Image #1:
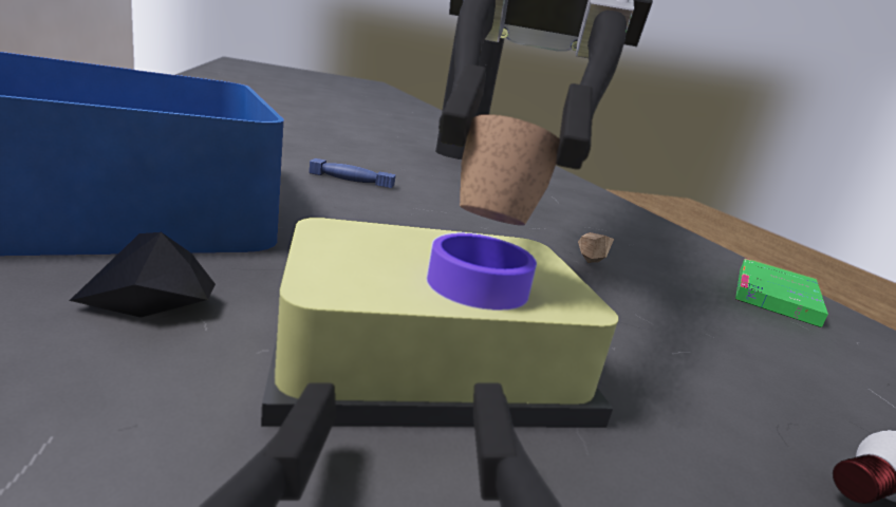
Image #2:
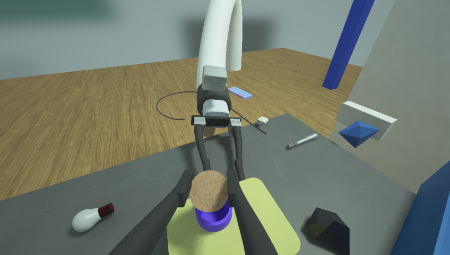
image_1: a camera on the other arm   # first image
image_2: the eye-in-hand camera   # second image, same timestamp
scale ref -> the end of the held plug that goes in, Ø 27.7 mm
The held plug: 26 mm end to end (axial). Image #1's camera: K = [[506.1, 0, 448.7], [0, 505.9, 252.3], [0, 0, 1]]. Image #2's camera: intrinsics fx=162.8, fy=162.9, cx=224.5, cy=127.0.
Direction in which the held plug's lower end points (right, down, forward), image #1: [-0.29, 0.96, -0.04]
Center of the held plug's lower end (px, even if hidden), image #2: (213, 195)
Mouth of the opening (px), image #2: (213, 205)
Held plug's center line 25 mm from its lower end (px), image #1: (515, 138)

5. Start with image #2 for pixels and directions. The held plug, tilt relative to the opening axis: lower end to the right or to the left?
Right

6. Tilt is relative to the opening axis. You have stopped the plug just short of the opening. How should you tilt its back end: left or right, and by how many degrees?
Right, 7°

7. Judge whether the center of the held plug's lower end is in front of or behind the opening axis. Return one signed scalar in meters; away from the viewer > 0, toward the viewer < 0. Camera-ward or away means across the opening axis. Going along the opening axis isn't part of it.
0.0023
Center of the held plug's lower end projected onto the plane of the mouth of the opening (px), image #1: (484, 253)
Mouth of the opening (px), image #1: (484, 251)
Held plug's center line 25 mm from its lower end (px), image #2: (208, 190)

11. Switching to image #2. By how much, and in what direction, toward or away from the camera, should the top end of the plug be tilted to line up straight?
22° away from the camera
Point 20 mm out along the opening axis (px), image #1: (497, 191)
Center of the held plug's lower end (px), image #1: (492, 215)
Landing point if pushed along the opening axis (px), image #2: (213, 203)
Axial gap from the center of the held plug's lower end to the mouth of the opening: 0.0128 m
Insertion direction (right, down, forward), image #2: [0.00, 0.81, 0.59]

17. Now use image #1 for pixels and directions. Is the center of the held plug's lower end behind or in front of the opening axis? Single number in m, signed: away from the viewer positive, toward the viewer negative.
-0.0023

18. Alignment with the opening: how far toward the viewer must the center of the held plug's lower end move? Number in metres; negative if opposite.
-0.0023
